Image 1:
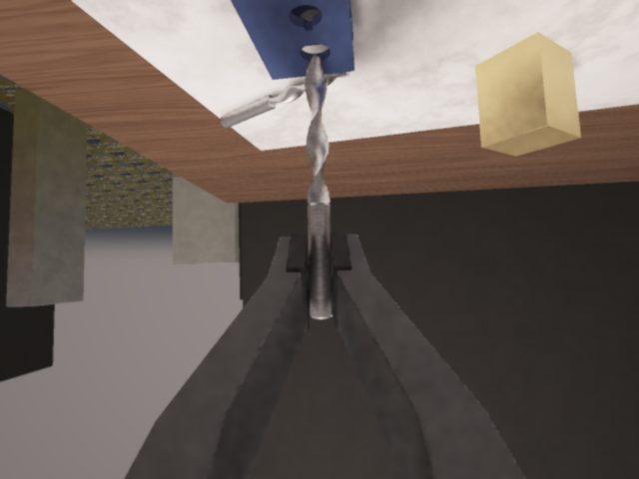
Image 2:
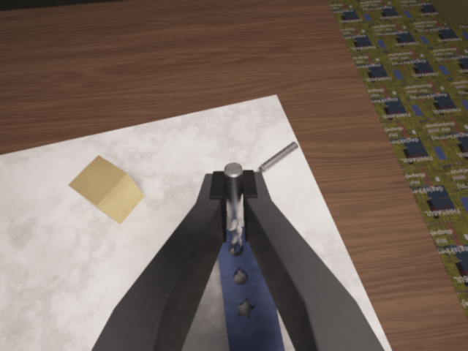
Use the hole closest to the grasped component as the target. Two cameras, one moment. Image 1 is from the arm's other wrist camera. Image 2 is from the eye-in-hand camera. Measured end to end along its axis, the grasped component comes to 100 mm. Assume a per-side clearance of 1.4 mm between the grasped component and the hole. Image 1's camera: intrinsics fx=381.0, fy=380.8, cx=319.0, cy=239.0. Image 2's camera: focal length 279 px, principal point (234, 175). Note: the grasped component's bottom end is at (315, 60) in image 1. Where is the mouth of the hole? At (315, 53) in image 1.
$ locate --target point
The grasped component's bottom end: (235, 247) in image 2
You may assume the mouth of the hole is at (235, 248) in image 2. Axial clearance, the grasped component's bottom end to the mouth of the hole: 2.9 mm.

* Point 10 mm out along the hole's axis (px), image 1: (316, 77)
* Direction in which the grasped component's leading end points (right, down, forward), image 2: [0.02, 0.59, 0.81]
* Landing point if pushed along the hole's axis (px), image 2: (236, 248)
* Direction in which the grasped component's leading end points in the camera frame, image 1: [-0.02, -1.00, -0.04]

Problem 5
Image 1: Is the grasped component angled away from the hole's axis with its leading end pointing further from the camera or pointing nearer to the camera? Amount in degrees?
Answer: 7.7° nearer

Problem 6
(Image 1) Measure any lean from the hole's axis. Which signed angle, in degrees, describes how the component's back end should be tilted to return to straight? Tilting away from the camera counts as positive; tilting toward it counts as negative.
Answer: -7.7°
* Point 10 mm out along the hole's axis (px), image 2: (235, 245)
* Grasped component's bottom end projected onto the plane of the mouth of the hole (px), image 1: (315, 53)
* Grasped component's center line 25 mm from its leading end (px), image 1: (317, 125)
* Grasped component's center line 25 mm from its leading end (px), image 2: (235, 234)

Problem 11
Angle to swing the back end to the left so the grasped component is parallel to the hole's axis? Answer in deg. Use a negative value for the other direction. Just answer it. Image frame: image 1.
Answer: -0.9

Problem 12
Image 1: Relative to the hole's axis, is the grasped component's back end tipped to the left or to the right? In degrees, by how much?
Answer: 0.9° left
